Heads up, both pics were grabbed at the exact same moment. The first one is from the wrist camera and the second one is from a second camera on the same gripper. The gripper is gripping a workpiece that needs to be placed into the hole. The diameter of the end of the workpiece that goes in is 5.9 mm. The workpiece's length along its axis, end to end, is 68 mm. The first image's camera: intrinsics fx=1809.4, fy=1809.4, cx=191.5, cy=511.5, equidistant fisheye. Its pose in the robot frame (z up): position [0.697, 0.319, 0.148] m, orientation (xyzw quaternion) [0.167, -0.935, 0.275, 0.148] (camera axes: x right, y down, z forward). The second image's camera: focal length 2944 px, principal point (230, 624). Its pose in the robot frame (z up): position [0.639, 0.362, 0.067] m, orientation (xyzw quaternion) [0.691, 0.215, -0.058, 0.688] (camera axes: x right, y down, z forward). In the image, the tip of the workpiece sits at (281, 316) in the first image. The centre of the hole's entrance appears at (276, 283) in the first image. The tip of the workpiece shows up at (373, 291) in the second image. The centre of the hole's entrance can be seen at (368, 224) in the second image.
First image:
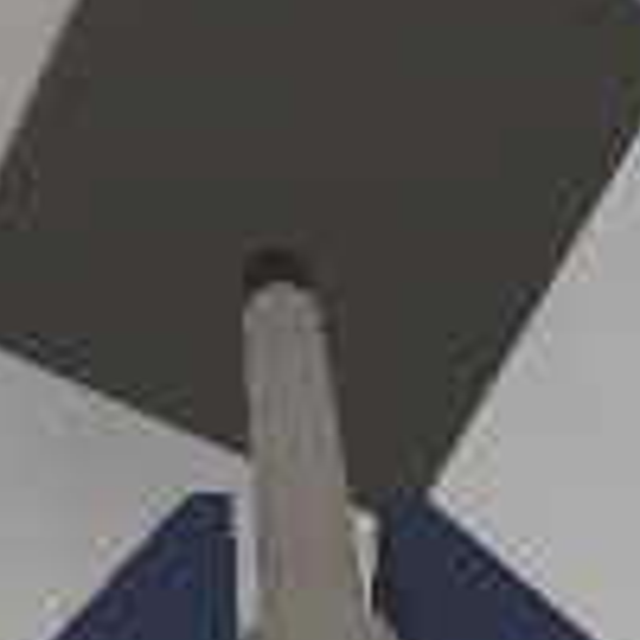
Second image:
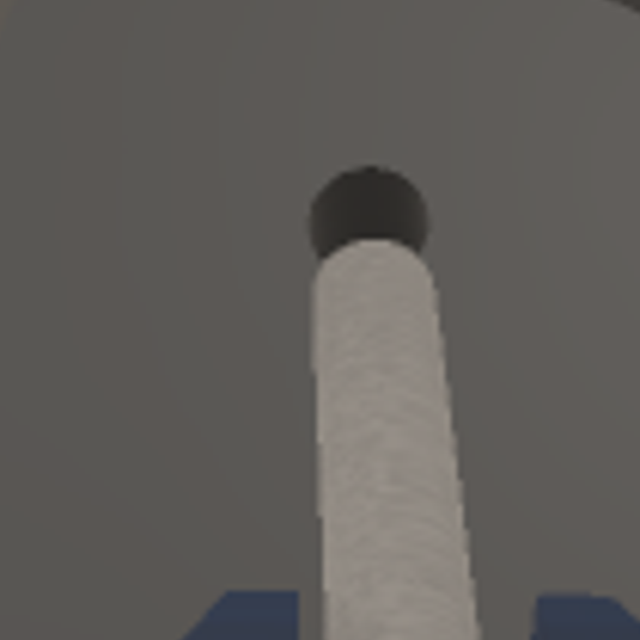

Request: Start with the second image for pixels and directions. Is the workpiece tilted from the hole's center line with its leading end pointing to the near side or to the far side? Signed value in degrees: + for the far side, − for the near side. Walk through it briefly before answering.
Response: If it were straight, the workpiece would be seen about 24° from end-on
It's seen about 25° from end-on
Its rear end leans 25 - 24 = 1° to the far side, so its leading end points to the near side
Final answer: -1
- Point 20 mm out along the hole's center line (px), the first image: (286, 371)
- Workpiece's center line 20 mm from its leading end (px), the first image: (291, 414)
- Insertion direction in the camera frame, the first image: [0.01, -0.44, 0.90]
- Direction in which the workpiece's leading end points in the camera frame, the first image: [0.01, -0.44, 0.90]
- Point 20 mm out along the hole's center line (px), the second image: (383, 402)
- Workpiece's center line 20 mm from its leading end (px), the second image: (389, 490)
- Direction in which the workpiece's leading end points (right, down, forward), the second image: [0.01, -0.51, 0.86]
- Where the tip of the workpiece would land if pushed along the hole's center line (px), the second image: (367, 224)
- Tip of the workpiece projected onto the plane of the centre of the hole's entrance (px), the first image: (277, 283)
